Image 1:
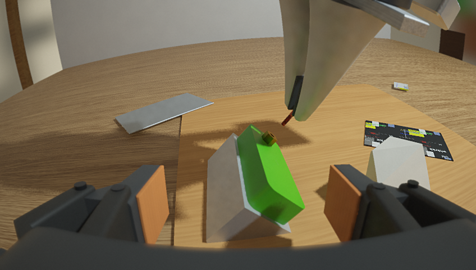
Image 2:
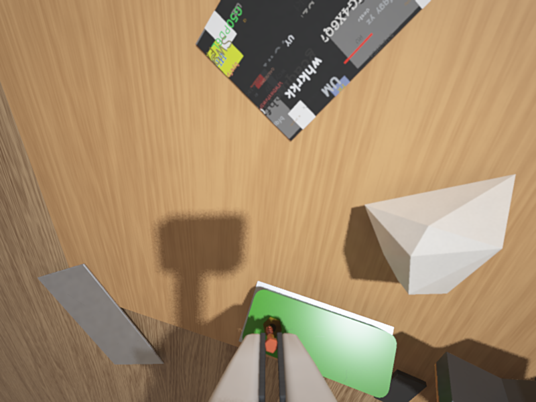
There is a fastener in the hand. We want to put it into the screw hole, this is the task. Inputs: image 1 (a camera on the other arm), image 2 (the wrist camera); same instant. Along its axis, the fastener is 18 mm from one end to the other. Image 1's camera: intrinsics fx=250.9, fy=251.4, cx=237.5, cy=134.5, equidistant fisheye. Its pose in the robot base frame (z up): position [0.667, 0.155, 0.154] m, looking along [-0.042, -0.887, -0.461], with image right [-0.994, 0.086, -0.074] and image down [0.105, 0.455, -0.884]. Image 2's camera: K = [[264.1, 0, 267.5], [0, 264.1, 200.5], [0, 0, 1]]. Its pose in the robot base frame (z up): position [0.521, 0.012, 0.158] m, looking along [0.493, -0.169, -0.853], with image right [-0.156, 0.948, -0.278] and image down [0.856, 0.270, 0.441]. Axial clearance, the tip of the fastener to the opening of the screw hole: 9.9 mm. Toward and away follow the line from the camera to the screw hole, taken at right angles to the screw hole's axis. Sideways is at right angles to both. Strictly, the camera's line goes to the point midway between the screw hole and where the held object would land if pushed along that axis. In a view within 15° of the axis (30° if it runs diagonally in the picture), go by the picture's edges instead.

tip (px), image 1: [282, 124]
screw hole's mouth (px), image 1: [272, 135]
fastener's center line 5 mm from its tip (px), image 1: [287, 119]
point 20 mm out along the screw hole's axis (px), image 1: [292, 113]
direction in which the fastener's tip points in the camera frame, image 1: [-0.55, 0.68, 0.49]
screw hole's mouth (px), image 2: [272, 327]
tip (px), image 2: [269, 329]
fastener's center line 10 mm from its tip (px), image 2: [270, 338]
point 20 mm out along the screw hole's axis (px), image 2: [268, 335]
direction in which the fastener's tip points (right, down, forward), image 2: [-0.04, 0.11, 0.99]
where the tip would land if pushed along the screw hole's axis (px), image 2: [271, 325]
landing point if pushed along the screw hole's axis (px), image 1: [272, 135]
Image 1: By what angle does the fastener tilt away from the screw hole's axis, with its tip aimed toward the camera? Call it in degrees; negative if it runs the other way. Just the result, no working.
-12.7
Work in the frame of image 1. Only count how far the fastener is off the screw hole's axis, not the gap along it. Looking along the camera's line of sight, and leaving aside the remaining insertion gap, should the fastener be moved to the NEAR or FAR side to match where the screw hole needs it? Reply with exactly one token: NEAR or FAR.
NEAR
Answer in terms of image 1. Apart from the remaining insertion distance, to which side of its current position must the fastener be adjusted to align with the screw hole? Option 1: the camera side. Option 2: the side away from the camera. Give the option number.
1
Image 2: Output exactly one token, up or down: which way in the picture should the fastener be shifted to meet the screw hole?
down
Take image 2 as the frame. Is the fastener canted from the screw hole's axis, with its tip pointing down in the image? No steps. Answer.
no
